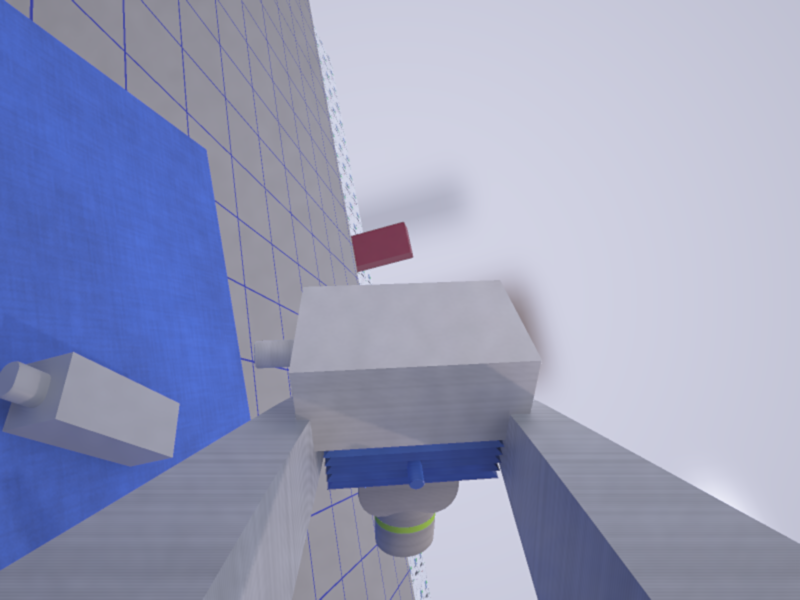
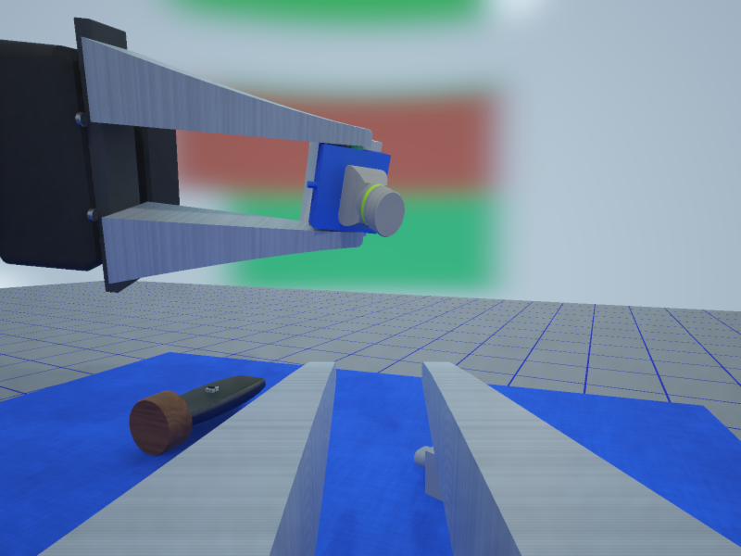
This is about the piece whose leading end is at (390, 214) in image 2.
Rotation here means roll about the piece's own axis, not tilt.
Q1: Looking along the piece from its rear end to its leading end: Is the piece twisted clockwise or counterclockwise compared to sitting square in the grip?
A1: Counterclockwise
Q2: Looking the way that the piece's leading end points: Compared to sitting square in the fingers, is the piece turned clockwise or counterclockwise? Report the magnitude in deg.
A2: Counterclockwise, 5 degrees
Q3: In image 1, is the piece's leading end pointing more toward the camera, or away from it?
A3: Away
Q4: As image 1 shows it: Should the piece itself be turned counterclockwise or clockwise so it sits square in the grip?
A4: Clockwise
